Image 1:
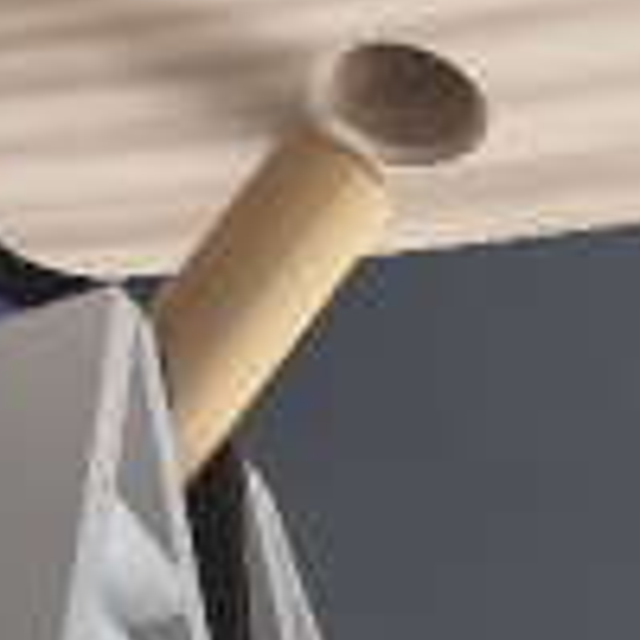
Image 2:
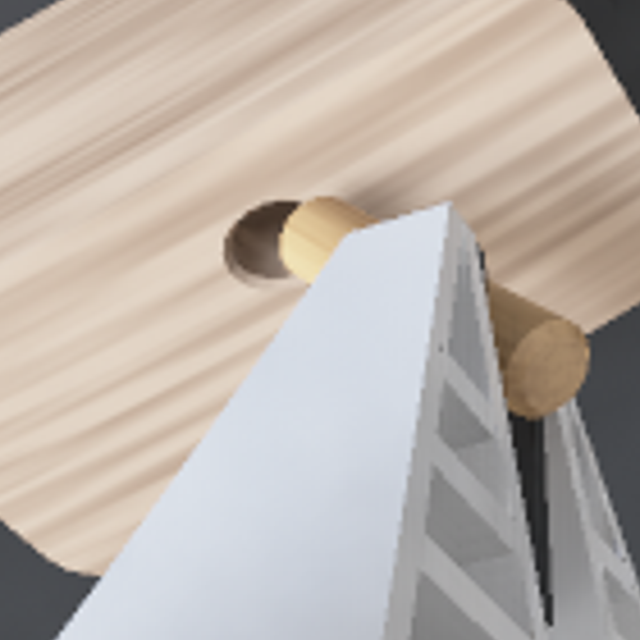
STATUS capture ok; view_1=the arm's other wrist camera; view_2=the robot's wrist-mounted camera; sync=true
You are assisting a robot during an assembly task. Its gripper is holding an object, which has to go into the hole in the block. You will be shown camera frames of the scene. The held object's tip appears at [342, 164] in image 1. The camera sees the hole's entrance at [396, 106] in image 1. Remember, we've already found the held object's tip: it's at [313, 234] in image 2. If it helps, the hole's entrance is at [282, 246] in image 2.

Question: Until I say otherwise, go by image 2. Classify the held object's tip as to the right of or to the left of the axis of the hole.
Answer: right
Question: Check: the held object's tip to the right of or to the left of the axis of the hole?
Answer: right
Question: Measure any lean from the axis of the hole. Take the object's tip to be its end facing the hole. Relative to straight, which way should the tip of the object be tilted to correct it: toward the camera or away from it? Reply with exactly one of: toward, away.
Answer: toward
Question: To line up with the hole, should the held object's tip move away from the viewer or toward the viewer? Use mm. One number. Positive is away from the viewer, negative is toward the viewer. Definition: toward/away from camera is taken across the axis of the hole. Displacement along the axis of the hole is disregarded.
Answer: +2.3
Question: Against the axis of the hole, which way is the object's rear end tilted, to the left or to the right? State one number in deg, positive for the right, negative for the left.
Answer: +23
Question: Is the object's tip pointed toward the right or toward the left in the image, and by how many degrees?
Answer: Toward the left, 23°
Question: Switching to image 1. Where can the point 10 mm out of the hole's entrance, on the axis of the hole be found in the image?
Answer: [357, 252]
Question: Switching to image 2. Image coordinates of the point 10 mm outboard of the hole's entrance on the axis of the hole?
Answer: [307, 325]
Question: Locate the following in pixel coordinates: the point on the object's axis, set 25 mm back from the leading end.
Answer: [509, 348]
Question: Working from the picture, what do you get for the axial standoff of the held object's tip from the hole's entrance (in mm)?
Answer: 2.4 mm
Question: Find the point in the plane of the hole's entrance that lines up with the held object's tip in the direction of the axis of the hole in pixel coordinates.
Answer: [307, 216]
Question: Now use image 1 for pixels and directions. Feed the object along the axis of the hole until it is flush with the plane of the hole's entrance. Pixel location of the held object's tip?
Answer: [352, 131]
